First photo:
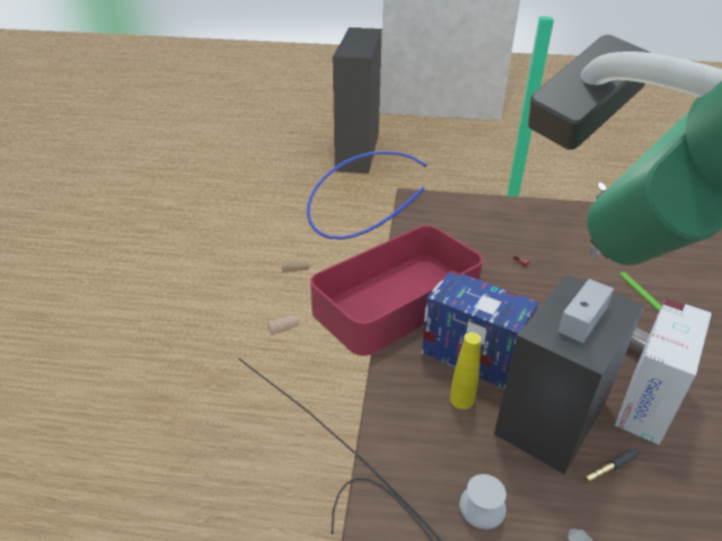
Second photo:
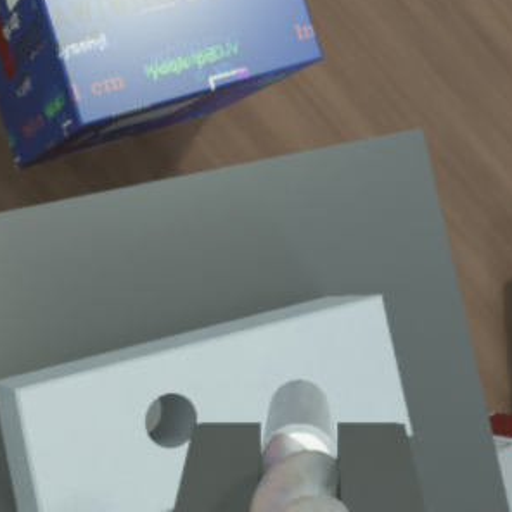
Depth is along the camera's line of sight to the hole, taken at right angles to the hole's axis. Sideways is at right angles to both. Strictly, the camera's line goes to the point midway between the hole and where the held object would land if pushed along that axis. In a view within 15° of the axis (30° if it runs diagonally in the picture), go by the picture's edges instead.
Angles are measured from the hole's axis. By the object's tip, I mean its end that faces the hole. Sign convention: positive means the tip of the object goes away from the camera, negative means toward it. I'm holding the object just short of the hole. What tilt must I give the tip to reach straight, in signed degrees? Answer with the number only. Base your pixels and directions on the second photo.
-20
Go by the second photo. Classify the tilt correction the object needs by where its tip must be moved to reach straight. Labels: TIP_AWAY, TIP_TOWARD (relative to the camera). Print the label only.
TIP_TOWARD
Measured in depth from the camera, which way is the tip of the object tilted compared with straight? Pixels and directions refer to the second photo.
Away from the camera
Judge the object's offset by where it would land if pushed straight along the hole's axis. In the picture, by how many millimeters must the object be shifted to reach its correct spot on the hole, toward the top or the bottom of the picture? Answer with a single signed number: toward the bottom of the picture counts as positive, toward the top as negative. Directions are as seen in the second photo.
+4.6 mm
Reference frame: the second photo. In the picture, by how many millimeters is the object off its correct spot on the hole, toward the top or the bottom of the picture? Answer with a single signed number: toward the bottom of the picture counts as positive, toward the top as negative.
-4.6 mm
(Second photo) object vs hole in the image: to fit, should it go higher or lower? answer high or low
low
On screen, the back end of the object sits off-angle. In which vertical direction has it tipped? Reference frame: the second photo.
Down
